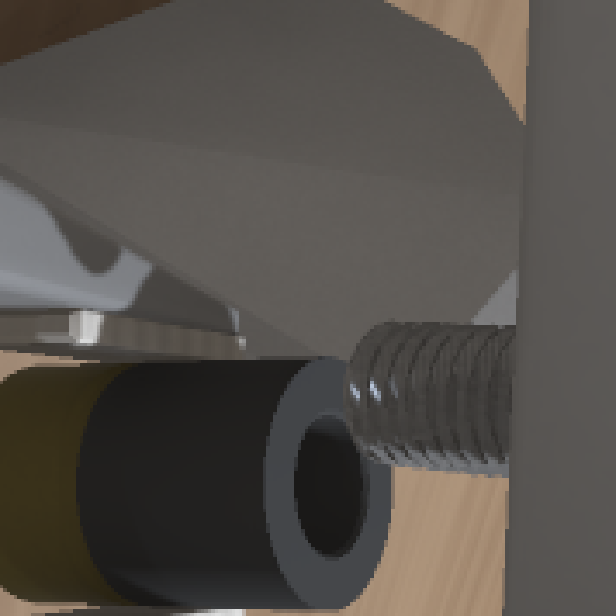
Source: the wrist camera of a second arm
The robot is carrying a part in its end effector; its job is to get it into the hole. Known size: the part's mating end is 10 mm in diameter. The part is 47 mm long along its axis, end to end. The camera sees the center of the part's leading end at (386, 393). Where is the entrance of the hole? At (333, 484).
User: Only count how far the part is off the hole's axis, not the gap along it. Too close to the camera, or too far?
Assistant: Too close.
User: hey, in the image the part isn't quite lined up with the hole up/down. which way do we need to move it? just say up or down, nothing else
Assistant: down
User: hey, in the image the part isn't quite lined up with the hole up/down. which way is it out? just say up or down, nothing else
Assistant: up
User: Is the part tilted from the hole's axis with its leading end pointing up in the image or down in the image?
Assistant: Up
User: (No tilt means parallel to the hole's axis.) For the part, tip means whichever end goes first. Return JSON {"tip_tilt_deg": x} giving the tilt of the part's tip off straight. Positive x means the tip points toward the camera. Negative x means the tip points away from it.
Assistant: {"tip_tilt_deg": -11.2}
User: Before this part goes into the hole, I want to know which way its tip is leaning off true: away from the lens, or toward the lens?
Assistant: Away from the lens
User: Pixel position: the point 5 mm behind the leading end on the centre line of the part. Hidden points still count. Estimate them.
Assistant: (446, 397)
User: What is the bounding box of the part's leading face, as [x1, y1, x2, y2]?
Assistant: [340, 322, 430, 463]
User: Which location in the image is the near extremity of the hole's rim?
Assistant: (297, 486)
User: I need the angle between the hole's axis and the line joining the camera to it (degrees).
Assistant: 60.4
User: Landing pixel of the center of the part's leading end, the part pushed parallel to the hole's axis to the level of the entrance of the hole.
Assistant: (285, 395)
